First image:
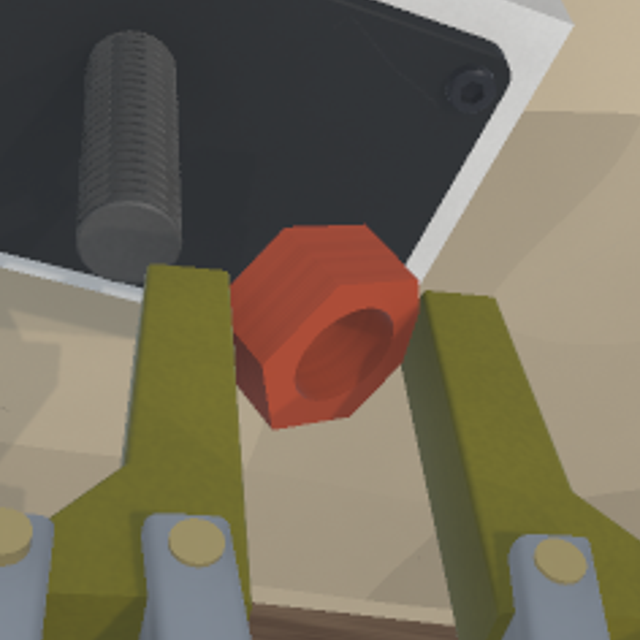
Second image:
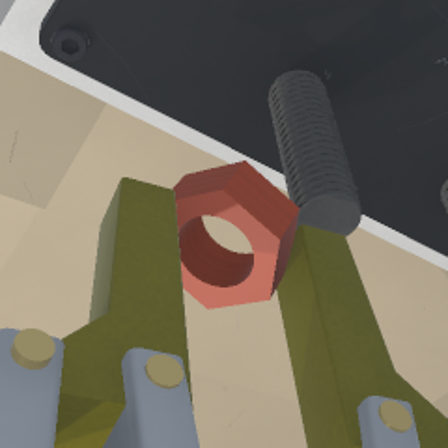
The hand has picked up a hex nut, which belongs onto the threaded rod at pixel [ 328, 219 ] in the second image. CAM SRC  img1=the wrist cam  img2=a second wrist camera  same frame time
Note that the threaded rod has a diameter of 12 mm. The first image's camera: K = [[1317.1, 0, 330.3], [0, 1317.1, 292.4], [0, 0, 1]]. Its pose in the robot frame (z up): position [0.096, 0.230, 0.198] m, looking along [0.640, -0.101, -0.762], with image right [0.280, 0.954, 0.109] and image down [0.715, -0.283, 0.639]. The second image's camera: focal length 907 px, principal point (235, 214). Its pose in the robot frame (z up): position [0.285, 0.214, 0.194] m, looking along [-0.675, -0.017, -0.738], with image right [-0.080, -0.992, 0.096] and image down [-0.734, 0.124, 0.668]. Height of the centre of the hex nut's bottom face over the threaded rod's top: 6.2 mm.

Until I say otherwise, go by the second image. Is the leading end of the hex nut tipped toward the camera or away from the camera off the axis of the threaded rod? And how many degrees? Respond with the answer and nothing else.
Away, 17°
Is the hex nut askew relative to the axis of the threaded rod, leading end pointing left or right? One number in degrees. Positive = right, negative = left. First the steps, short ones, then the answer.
Leading end at (237, 219)
10 mm back along its center line: (215, 251)
If it were straight, that would be at (244, 264)
The difference has a component of 25.7 px left
At about 6.59 px/mm, that's 25.7 / 6.59 = 3.9 mm
Its tail end leans asin(3.9 / 10) = 23° that way, so its leading end points right
=> 23
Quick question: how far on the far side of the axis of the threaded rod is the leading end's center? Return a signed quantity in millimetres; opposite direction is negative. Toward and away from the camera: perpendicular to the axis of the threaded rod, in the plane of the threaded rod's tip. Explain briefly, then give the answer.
The second image: leading end at (237, 219), threaded rod at (328, 219)
The first image: leading end at (292, 296), threaded rod at (129, 245)
Let g be the gap along the axis, d the offset away from the second image's camera, and s the offset to the right in the second image
s ≈ -14.7 mm
In the second image it looks -3.6 mm out along the axis: 0.69 g + 0.72 d + 0.05 s = -3.6
In the first image it looks 5.2 mm out along the axis: 0.61 g - 0.7 d + 0.38 s = 5.2
Solving: g = 6.2 mm, d = -10.0 mm
=> -10.0
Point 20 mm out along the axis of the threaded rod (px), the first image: (127, 369)
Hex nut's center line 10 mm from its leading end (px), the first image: (343, 354)
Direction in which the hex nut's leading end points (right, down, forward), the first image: [-0.55, -0.61, 0.57]
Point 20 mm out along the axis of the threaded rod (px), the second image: (351, 306)
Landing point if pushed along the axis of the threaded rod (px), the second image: (234, 194)
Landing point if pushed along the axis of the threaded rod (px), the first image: (287, 260)
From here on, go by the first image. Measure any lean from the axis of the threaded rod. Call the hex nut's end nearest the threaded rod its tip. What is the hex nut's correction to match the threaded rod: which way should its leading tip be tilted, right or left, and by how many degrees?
Right, 28 degrees
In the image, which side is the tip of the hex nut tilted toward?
Left
